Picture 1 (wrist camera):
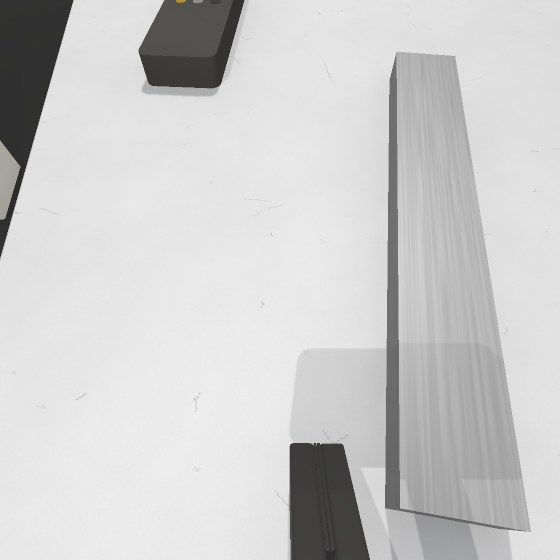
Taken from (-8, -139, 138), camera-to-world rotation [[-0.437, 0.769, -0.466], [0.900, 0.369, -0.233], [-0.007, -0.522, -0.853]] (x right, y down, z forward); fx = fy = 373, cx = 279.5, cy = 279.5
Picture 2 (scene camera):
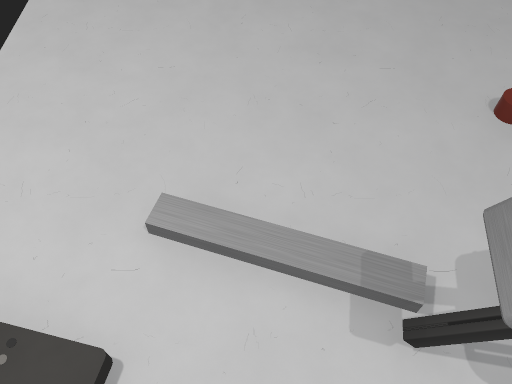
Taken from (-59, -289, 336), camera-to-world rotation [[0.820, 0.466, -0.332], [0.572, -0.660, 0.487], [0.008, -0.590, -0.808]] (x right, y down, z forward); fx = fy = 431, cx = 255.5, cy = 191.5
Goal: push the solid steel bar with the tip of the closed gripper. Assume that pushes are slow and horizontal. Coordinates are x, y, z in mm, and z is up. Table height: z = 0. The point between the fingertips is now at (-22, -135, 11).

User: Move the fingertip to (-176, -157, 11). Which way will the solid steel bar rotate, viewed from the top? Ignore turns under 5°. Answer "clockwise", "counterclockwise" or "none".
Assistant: none
